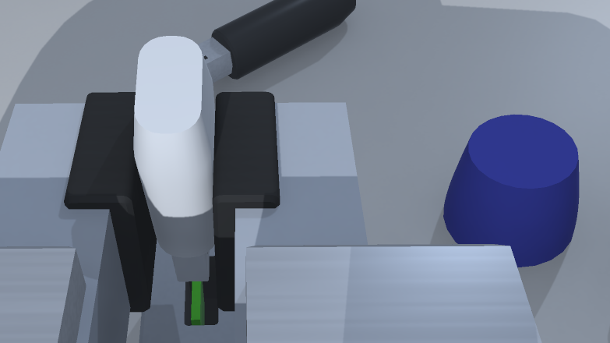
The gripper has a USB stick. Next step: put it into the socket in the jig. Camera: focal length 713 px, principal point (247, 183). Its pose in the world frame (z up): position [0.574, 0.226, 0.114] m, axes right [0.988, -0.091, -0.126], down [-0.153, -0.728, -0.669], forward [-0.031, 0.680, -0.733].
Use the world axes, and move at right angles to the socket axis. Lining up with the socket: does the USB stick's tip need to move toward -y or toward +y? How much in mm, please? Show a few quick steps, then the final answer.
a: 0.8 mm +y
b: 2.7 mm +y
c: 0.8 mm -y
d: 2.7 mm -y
Move to the right ≈ 0.5 mm, along [0.99, 0.03, -0.12]
Move further from the camera ≈ -2.7 mm, along [-0.03, 1.00, 0.01]
y: 0.5 × 0.03 + -2.7 × 1.0 = -2.7 mm
So: d
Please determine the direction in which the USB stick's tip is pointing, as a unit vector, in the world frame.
[-0.10, 0.27, -0.96]
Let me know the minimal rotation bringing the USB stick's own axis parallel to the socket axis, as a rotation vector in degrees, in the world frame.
[-15, 1, 2]
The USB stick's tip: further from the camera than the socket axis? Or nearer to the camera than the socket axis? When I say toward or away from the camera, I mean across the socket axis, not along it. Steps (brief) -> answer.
Tip at (194, 243), socket at (201, 289)
Gap along the axis ≈ 8.1 mm
Pushed straight in, it lands at (197, 275)
Its miss has a component of 14.6 px further from the camera
Scale that way ≈ 5.4 px/mm
Offset = 14.6 / 5.4 = 2.7 mm
So: further
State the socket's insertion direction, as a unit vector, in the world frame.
[-0.12, 0.01, -0.99]
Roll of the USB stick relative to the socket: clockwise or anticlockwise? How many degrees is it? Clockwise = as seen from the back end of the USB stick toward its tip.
1 degree clockwise
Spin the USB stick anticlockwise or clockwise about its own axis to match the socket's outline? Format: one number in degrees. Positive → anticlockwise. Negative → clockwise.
1
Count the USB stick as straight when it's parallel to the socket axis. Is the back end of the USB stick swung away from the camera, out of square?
No
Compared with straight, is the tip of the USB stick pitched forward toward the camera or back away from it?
The tip is pitched back away from the camera.
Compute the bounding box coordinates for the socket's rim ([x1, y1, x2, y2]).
[183, 255, 218, 325]
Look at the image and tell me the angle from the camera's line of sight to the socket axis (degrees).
34
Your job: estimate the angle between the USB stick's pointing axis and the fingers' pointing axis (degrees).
75
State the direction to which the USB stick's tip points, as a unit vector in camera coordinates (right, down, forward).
[-0.01, 0.46, 0.89]
